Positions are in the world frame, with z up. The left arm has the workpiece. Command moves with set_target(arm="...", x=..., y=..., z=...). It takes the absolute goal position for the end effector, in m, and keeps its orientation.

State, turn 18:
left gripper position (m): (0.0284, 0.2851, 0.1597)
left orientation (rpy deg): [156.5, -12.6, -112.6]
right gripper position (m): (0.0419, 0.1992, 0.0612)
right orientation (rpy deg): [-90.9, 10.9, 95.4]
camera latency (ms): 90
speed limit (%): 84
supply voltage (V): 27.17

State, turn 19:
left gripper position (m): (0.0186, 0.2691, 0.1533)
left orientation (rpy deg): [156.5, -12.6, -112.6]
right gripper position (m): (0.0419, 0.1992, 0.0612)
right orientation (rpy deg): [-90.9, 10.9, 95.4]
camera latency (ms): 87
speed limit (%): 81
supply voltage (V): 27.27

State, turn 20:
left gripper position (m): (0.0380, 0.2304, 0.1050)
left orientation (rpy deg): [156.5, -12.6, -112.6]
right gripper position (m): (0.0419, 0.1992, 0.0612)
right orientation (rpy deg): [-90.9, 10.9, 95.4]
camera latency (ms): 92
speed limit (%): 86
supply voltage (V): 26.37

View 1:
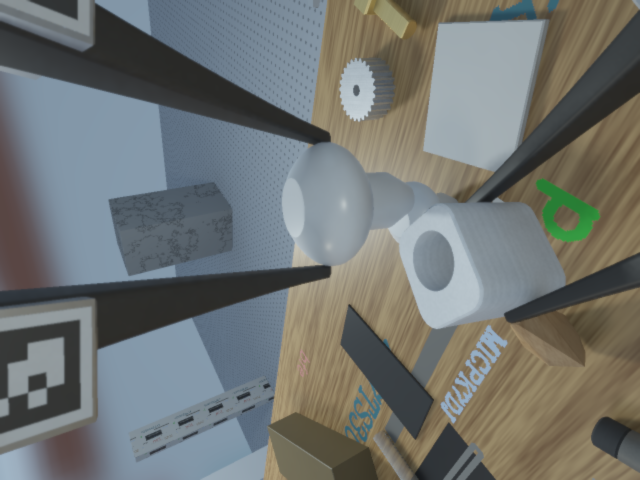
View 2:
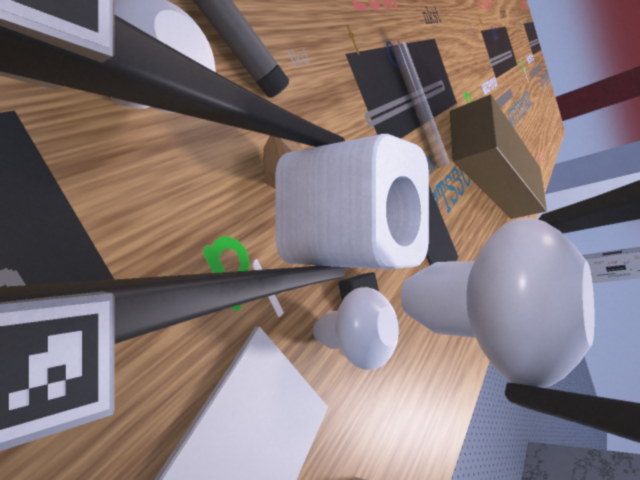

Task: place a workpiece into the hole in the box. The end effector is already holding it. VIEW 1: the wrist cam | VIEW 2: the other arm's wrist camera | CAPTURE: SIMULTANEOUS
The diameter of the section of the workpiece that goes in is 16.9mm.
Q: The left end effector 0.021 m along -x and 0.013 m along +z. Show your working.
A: Now at (0.0380, 0.2304, 0.1050)
Move by (-0.0210, 0.0000, 0.0130)
x: 0.0380 - 0.0210 = 0.0170
y: 0.2304 + 0.0000 = 0.2304
z: 0.1050 + 0.0130 = 0.1180
Answer: set_target(arm="left", x=0.0170, y=0.2304, z=0.1180)
